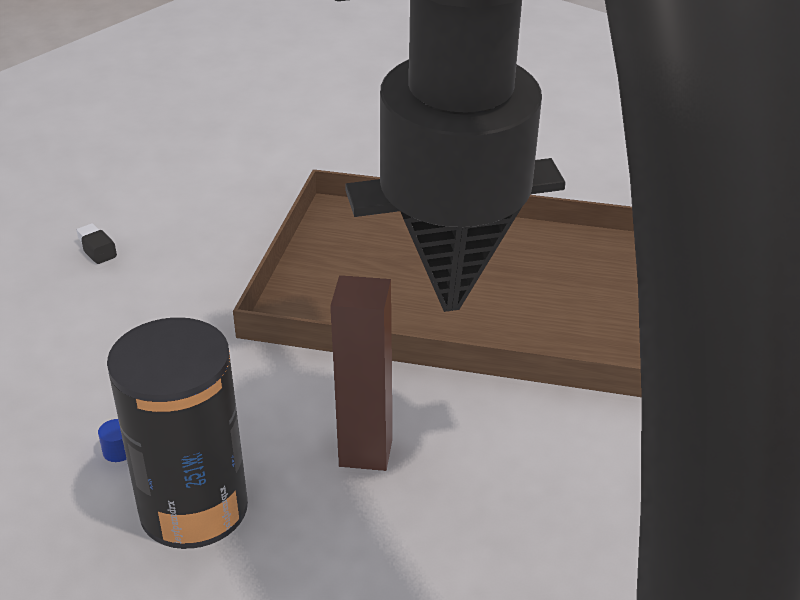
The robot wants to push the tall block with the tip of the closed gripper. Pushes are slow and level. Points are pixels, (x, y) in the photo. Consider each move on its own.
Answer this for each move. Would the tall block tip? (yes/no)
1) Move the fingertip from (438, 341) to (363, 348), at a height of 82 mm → yes
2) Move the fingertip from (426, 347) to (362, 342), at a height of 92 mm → yes
